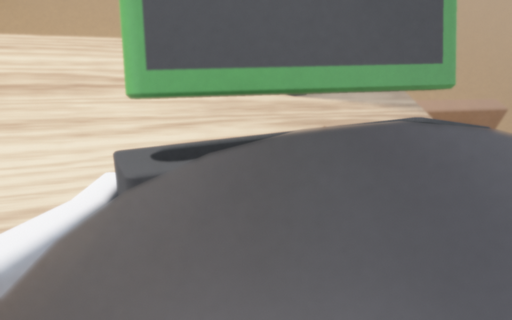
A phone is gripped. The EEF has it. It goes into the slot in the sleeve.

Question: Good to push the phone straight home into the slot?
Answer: No. Tilt the phone's rear end 7° towards the camera, pivoting on its leading end. Turn it 15° counterclockwise, as seen from its rear end. Shift the phone 3.2 mm right and 5.5 mm away from the camera. Then slide it straight in.
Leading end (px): [296, 93]
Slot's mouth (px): [312, 138]
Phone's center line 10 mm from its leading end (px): [295, 44]
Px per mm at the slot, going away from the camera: 0.8
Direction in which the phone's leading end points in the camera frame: [0.04, 0.99, 0.11]
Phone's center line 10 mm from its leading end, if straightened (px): [295, 43]
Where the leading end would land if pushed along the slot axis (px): [297, 143]
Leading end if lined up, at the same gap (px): [311, 91]
